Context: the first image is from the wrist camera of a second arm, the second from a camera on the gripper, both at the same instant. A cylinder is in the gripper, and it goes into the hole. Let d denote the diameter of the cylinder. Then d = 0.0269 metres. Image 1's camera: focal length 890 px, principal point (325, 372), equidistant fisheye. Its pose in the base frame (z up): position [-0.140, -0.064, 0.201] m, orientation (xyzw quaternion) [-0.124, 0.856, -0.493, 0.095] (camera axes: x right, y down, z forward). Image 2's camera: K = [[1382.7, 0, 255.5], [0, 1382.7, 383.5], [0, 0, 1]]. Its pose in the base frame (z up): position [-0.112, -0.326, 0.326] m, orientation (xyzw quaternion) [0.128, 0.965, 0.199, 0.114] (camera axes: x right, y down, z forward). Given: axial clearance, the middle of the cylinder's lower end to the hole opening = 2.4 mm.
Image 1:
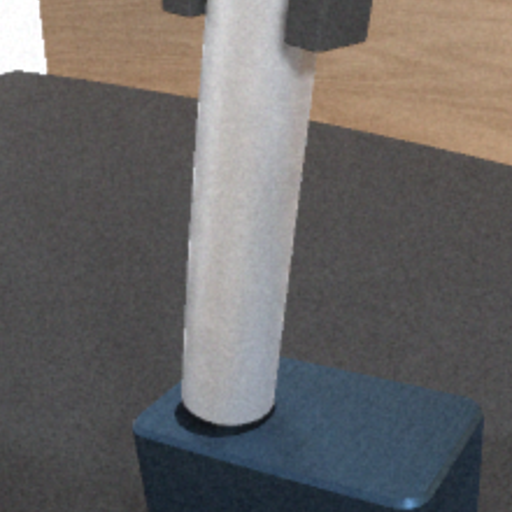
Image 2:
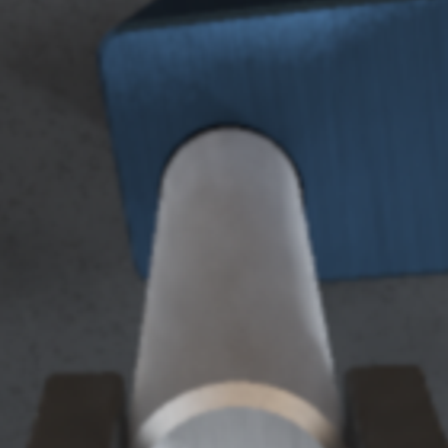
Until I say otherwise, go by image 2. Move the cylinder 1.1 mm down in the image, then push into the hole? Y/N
No. Tilt the cylinder's tail end 11.1° left, pivoting on its leading end. Then make that move, and slide it straight in.

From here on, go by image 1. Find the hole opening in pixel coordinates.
(225, 408)

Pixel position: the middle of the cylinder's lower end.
(227, 400)

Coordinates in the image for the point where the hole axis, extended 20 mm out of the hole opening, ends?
(218, 348)

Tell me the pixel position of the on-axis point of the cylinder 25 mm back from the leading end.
(233, 328)

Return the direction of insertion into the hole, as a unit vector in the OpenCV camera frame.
[0.04, 0.87, 0.50]

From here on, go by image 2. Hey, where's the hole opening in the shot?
(231, 196)

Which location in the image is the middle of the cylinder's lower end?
(230, 194)

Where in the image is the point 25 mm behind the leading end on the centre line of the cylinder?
(231, 232)

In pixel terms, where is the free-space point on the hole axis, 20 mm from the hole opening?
(211, 227)

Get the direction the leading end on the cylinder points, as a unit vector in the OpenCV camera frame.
[-0.02, -0.40, 0.92]

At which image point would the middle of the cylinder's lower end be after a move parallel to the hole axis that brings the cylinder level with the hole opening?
(232, 190)

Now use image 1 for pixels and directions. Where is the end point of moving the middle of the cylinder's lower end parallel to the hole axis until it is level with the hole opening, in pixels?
(228, 407)

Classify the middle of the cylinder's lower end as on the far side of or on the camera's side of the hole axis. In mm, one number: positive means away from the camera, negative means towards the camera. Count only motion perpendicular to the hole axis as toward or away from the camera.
0.6
